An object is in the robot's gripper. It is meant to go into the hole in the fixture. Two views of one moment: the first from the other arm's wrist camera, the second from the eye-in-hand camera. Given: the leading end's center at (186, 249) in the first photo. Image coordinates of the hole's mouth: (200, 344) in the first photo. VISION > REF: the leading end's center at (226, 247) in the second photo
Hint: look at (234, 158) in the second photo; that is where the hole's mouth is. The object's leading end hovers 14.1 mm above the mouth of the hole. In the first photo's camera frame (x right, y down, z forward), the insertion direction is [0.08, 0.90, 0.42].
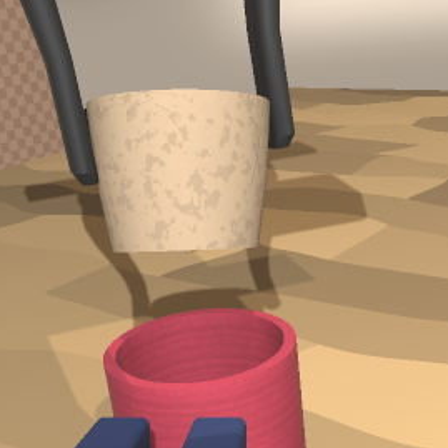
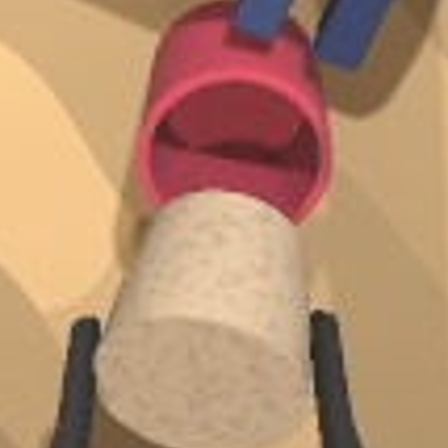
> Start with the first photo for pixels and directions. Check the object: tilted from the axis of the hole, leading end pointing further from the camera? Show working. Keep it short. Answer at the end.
If it were straight, the object would be seen about 73° from end-on
It's seen about 89° from end-on
Its back end leans 89 - 73 = 16° further from the camera, so its leading end points nearer to the camera
Answer: No
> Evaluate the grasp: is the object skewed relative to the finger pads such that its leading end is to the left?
Yes
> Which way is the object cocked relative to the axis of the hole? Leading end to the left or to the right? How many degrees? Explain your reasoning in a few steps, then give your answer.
Leading end at (186, 249)
20 mm back along its center line: (179, 121)
If it were straight, that would be at (168, 123)
The difference has a component of 11.6 px to the right
At about 6.52 px/mm, that's 11.6 / 6.52 = 1.8 mm
Its back end leans asin(1.8 / 20) = 5° that way, so its leading end points to the left
Answer: Left, 5 degrees
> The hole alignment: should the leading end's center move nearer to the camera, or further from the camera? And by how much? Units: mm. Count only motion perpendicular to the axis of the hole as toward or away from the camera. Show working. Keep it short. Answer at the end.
The first photo: leading end at (186, 249), hole at (200, 344)
The second photo: leading end at (226, 247), hole at (234, 158)
Let g be the gap along the axis, d the offset away from the first photo's camera, and s the offset to the right in the first photo
s ≈ -0.1 mm
In the first photo it looks 15.5 mm out along the axis: 0.92 g + 0.4 d = 15.5
In the second photo it looks 12.5 mm out along the axis: 0.51 g + 0.85 d - 0.16 s = 12.5
Solving: g = 14.2 mm, d = 6.2 mm
Answer: Nearer, 6.2 mm
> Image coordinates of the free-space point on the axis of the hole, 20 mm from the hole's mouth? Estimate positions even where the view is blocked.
(183, 224)
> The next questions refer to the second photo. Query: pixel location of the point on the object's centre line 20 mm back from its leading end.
(202, 371)
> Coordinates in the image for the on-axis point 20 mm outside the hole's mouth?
(234, 234)
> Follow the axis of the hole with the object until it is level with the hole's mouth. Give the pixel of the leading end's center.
(227, 193)
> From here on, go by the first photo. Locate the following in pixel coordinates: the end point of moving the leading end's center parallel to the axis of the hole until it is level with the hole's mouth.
(197, 330)
